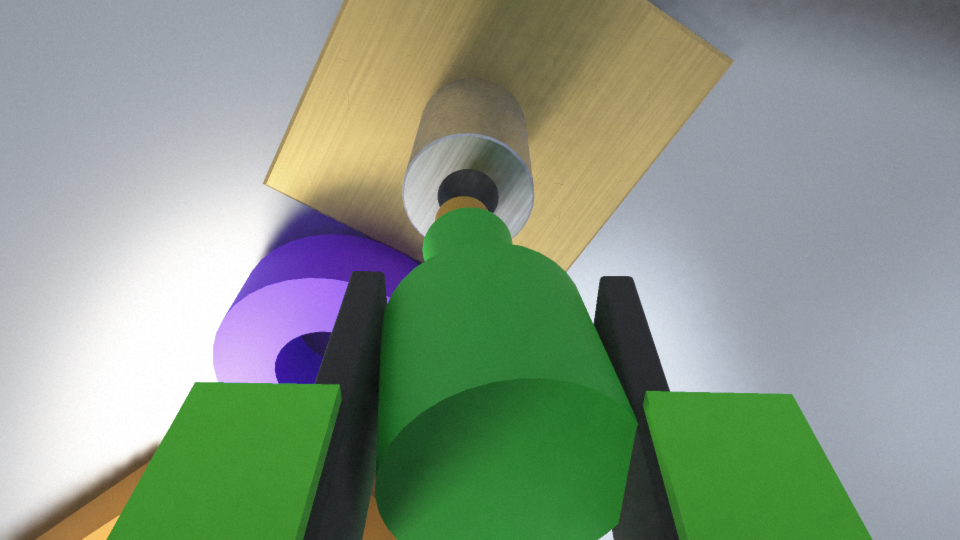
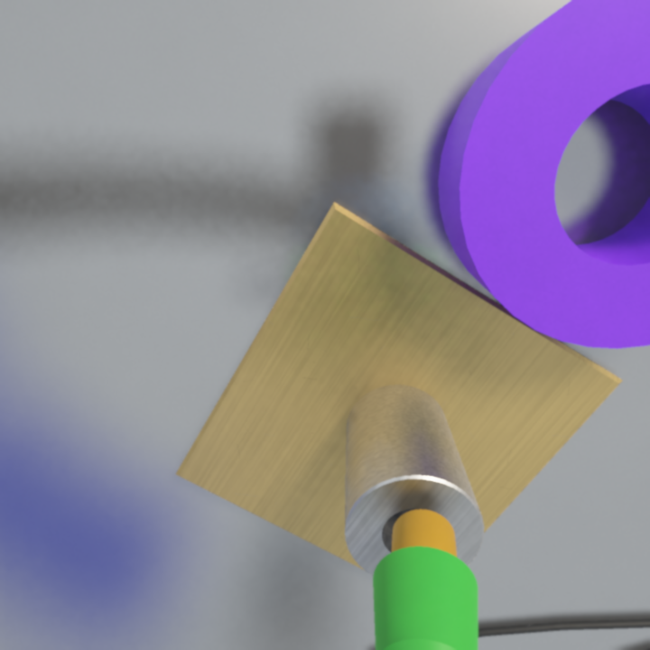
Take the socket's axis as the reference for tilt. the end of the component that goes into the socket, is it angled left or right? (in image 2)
right
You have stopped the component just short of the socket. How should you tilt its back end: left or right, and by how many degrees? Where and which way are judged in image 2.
Right, 8°
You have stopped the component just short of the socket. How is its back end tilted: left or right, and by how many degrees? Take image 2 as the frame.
Left, 8°
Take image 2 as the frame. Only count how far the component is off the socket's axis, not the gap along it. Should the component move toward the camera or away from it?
away
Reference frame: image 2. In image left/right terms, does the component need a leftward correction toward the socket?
Yes
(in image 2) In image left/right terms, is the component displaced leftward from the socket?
No
